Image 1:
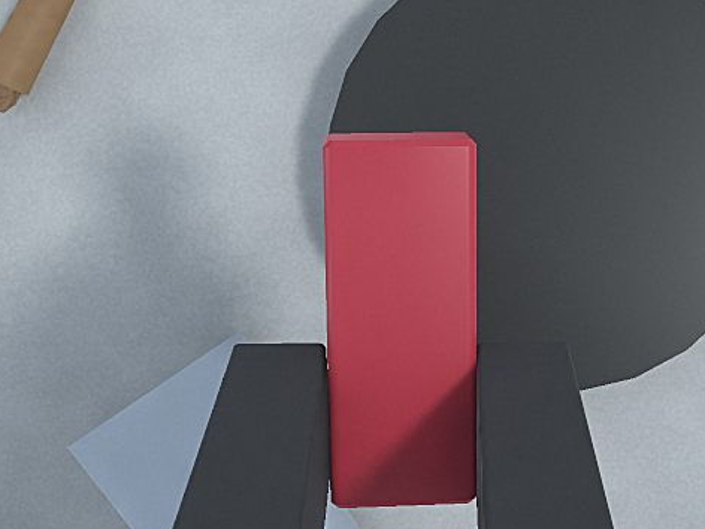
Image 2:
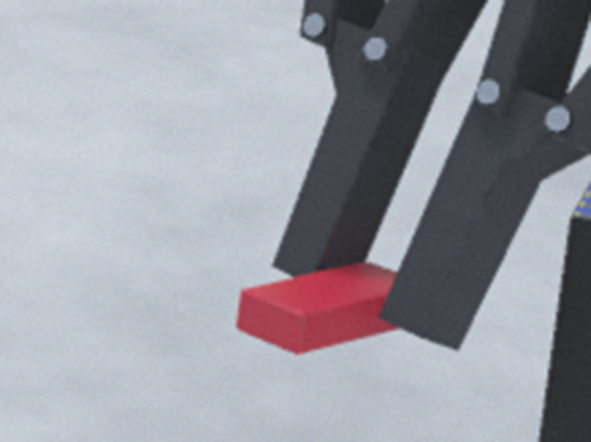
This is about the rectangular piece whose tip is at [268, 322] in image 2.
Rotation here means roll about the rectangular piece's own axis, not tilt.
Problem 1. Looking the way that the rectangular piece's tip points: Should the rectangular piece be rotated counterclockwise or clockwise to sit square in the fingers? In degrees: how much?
counterclockwise, 4 deg
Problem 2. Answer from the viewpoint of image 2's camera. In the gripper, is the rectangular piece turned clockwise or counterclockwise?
counterclockwise
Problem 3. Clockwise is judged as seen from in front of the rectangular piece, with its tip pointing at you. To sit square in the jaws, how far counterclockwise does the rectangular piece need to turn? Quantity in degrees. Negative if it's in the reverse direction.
-4
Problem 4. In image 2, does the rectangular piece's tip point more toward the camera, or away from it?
toward
